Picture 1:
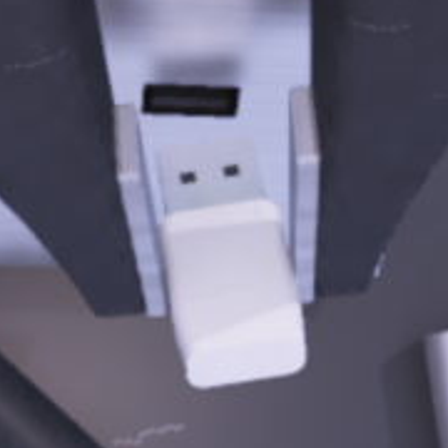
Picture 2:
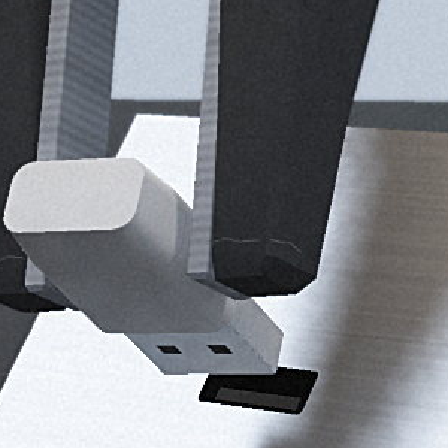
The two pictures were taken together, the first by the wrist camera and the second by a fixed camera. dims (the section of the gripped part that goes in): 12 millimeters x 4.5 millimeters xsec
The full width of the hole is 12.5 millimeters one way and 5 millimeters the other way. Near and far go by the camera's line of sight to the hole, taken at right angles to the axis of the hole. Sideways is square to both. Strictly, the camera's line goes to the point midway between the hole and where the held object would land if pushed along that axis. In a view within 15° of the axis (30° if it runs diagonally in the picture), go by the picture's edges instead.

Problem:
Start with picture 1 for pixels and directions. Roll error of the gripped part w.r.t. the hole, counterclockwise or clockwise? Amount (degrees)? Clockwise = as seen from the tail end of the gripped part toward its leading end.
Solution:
Counterclockwise, 10°
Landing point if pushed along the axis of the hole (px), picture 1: x=200, y=110
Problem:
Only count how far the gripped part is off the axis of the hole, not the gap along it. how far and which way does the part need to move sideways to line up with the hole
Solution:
1.1 mm left
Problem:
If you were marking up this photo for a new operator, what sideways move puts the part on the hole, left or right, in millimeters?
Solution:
Left, 1.1 mm
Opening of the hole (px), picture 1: x=190, y=100
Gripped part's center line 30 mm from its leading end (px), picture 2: x=84, y=206
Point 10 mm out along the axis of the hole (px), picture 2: x=210, y=330
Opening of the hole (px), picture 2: x=257, y=386
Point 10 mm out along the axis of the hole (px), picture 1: x=194, y=151
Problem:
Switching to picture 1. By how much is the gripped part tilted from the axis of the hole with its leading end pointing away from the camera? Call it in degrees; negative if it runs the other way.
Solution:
-7
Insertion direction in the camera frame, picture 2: [0.53, 0.55, 0.65]
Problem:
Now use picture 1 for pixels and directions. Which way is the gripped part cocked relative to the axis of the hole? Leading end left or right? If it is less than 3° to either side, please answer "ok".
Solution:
Left
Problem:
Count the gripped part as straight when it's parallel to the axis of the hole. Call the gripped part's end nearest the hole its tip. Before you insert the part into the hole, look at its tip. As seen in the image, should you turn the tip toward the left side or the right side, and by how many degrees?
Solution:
The right side, 5 degrees
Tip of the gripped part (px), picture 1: x=204, y=153
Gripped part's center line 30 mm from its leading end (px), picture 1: x=243, y=347
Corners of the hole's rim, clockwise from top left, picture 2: x=215, y=358, x=319, y=371, x=300, y=415, x=195, y=400
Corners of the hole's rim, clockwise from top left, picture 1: x=143, y=82, x=241, y=86, x=236, y=118, x=140, y=114
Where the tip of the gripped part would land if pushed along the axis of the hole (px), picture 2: x=263, y=400
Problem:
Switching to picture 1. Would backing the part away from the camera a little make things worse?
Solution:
Yes
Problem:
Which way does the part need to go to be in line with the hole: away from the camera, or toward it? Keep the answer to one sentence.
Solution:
It needs to go toward the camera.
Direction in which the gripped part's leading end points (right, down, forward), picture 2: [0.49, 0.44, 0.75]
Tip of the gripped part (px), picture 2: x=223, y=354
